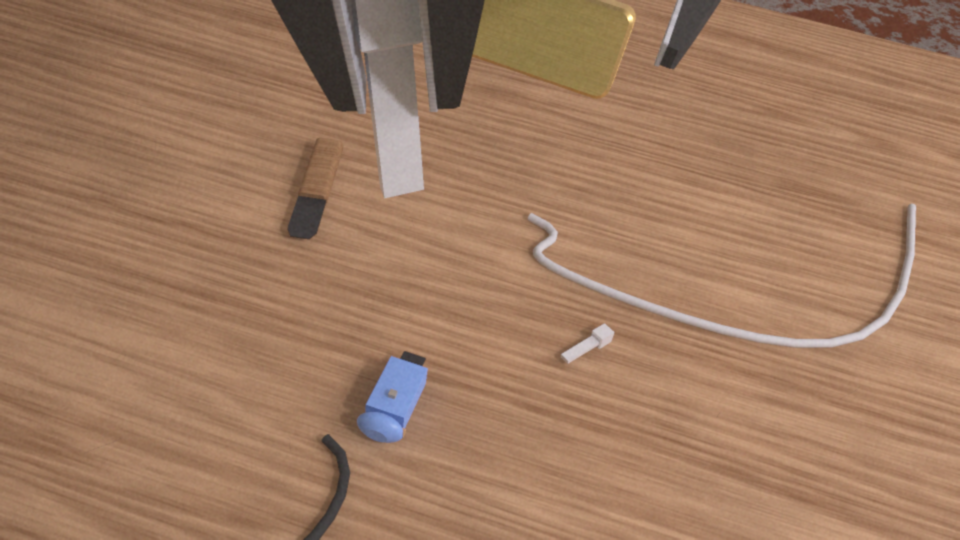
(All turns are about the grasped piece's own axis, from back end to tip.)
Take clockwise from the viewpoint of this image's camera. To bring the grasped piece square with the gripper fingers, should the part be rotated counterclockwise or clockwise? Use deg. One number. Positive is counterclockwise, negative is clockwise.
-18
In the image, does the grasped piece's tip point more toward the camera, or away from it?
away
